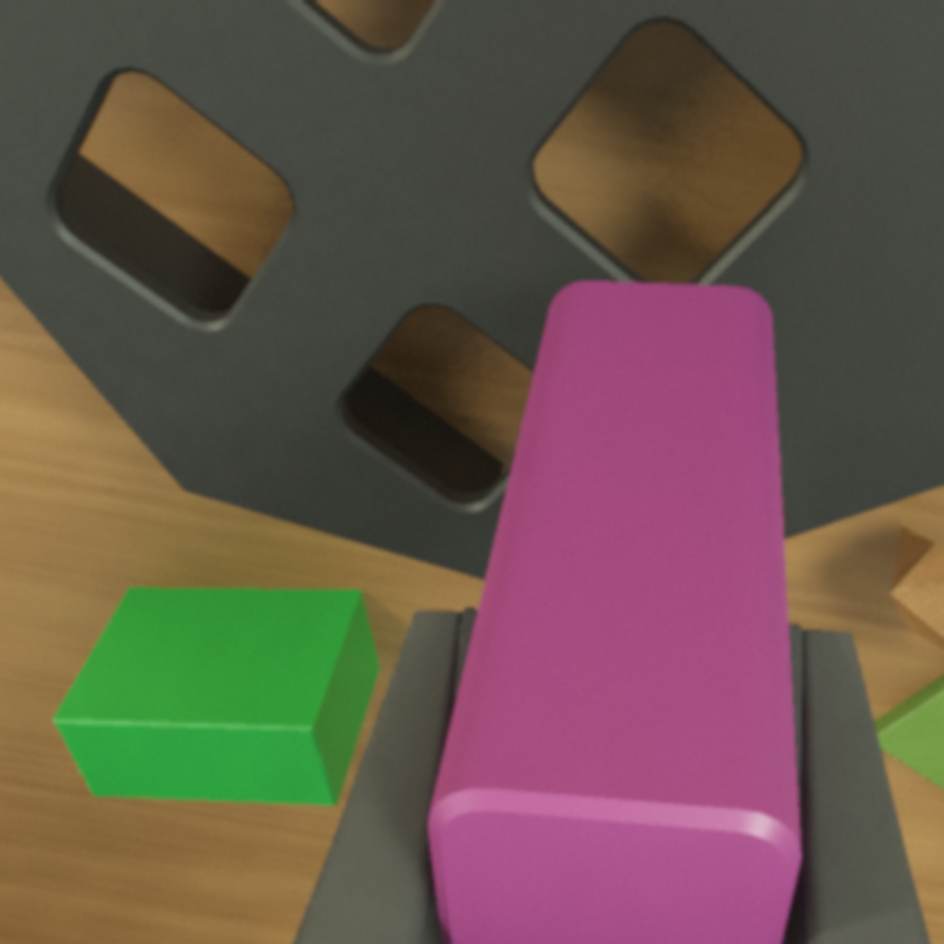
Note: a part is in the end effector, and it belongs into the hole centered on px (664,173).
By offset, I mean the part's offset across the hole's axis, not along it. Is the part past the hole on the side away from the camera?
Yes
